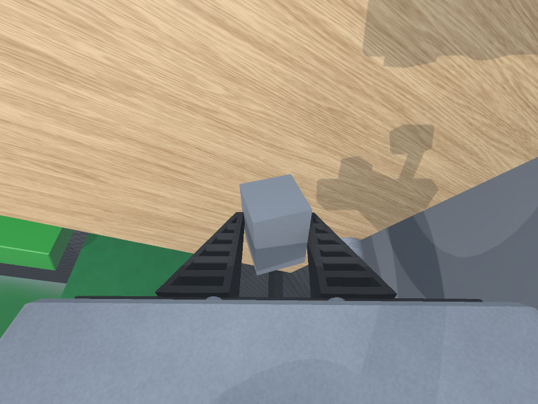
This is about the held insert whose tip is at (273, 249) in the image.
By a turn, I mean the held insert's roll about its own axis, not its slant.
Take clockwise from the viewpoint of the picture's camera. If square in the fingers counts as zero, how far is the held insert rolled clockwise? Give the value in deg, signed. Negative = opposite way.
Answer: -18
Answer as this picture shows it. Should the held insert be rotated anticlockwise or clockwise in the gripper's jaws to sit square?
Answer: clockwise
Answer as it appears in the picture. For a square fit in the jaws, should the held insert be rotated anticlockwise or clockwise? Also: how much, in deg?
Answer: clockwise, 18°
